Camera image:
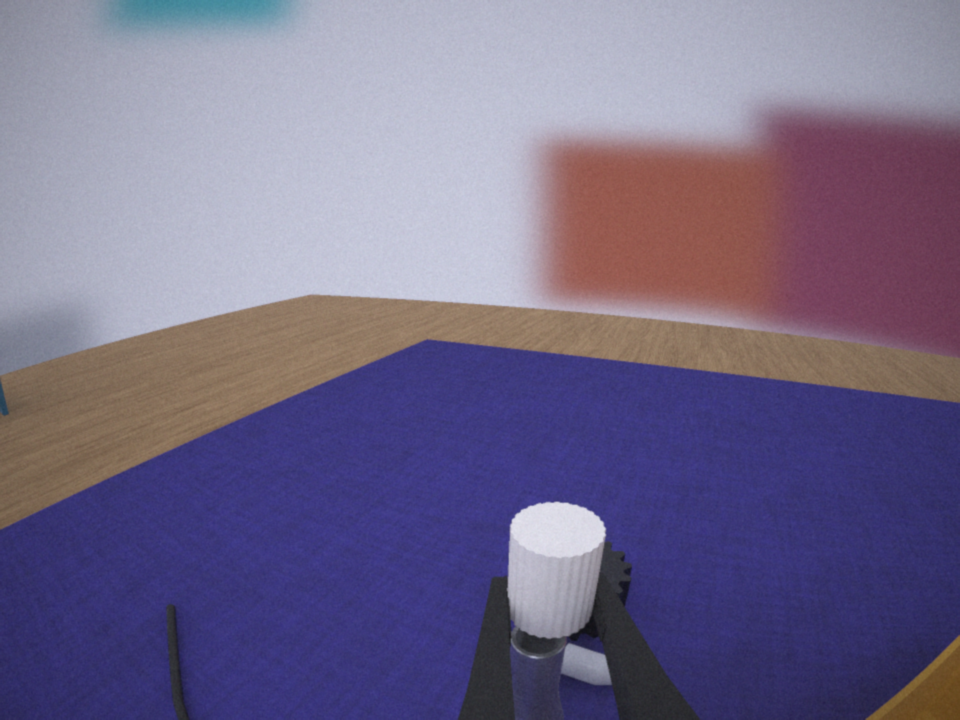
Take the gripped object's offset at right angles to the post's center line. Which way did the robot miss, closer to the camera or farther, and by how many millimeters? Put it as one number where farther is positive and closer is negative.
+3.5 mm
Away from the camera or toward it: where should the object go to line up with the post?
Toward it
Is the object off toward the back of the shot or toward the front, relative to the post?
Toward the back
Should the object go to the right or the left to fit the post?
It should go to the left.
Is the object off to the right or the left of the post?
It's off to the right.
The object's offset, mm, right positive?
1.7 mm
